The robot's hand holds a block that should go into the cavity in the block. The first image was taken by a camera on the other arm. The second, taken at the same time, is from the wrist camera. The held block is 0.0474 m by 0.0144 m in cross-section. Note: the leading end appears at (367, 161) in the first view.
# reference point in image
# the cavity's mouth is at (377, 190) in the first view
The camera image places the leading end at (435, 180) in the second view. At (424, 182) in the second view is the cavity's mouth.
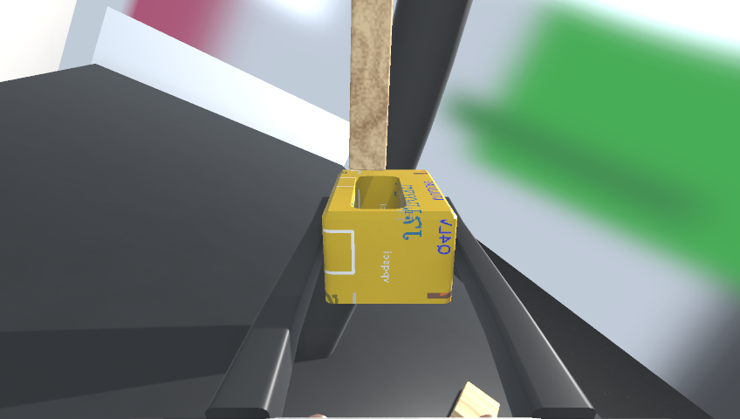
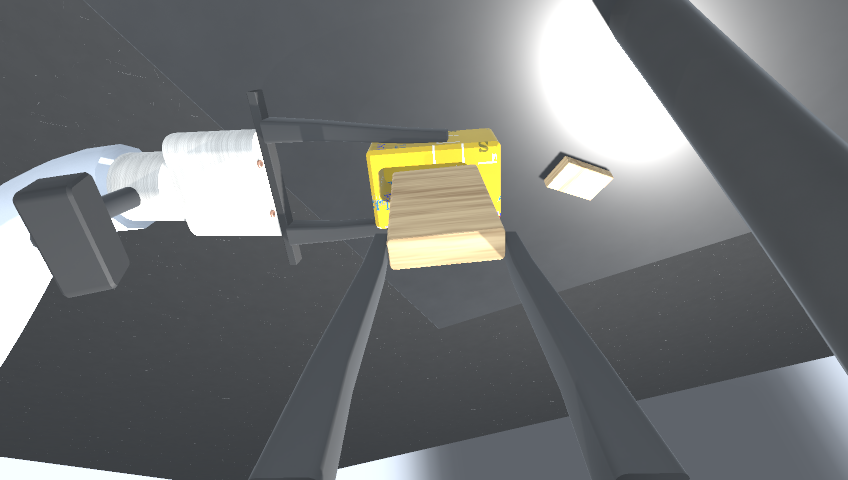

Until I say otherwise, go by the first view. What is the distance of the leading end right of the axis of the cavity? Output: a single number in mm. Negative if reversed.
-4.6
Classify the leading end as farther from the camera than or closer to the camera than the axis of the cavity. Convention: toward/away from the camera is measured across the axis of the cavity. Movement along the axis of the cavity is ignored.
farther
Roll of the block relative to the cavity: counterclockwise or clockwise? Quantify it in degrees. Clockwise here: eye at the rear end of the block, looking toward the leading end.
1° counterclockwise
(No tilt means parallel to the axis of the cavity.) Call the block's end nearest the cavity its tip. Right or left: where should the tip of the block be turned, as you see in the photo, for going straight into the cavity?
right
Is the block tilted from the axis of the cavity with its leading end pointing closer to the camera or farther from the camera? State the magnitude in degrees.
2° closer
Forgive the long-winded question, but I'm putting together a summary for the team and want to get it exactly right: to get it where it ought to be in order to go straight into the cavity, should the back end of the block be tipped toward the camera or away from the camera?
Toward
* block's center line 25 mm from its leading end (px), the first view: (369, 102)
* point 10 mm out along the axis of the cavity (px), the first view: (377, 167)
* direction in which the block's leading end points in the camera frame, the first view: [-0.03, 0.96, 0.28]
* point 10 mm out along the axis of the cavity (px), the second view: (423, 188)
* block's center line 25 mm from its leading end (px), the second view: (438, 197)
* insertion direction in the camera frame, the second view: [0.00, -0.45, 0.89]
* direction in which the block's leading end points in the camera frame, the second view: [-0.04, -0.48, 0.88]
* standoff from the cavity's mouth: 11.3 mm
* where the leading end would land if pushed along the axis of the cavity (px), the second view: (435, 174)
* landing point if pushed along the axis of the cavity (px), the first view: (367, 186)
